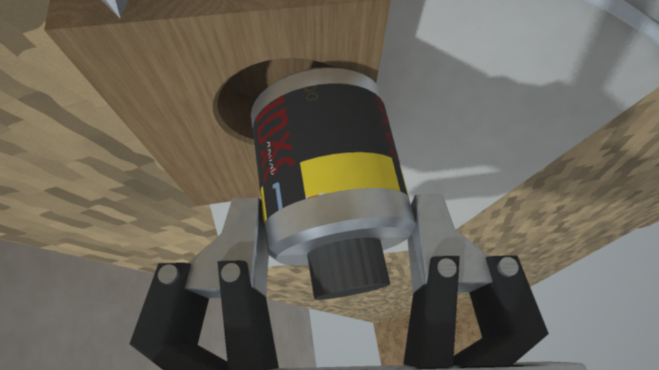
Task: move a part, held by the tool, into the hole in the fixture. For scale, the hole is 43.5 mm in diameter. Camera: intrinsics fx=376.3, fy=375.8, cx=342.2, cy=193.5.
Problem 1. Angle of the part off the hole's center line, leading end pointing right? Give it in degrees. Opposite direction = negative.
-1.0

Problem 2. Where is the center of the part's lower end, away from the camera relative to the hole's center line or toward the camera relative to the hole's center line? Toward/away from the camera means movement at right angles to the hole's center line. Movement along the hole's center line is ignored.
Toward

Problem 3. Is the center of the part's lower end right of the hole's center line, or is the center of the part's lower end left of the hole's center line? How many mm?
Right, 9.4 mm

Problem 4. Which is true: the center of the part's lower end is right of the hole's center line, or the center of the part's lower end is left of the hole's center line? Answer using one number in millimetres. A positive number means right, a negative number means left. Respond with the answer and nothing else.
9.4

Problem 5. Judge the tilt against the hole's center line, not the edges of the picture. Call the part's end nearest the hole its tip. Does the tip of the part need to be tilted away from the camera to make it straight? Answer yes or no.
yes

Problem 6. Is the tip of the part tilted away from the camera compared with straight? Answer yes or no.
no

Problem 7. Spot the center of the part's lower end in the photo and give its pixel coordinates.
[316, 106]

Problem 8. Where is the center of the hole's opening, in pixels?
[287, 110]

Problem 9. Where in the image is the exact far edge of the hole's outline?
[295, 144]

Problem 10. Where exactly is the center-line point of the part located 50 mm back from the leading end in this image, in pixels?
[346, 259]

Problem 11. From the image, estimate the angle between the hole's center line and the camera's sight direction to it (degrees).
53.6 degrees

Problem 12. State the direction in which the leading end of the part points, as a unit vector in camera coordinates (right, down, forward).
[-0.19, -0.92, 0.34]

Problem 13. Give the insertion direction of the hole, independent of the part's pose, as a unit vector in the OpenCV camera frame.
[-0.17, -0.91, 0.39]

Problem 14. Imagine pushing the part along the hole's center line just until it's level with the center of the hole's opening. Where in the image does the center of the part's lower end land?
[316, 103]

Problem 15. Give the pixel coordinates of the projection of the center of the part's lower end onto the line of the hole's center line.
[288, 113]
